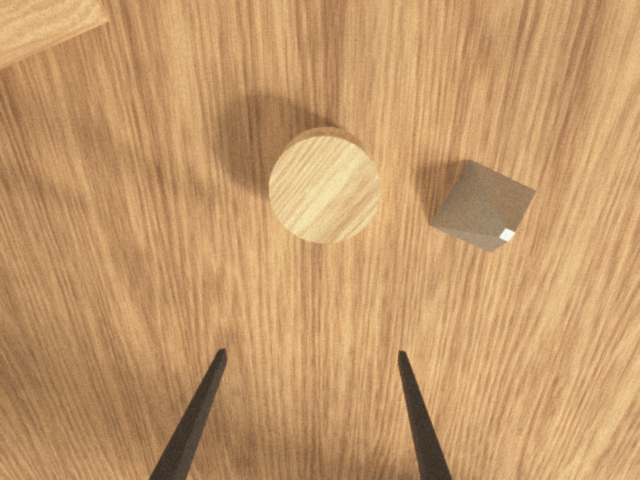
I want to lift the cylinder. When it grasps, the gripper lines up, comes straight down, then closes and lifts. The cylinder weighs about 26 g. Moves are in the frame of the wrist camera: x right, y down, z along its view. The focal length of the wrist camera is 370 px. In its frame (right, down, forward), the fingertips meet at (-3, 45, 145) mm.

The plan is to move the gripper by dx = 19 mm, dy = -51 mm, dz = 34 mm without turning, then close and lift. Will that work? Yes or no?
No

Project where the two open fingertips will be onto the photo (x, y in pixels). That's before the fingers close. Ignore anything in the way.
(284, 227) and (423, 227)

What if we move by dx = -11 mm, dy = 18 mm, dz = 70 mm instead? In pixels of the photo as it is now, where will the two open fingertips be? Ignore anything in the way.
(237, 348) and (352, 349)

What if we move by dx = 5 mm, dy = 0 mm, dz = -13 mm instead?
(232, 365) and (421, 367)
